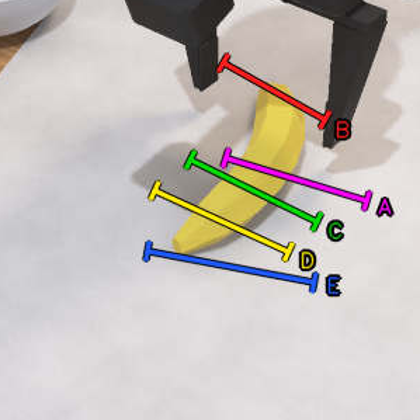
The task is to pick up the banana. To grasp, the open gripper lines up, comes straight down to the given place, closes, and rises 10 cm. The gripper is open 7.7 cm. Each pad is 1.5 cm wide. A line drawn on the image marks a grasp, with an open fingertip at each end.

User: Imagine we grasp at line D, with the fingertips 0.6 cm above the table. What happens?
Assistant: It's held firmly, and lifts cleanly.
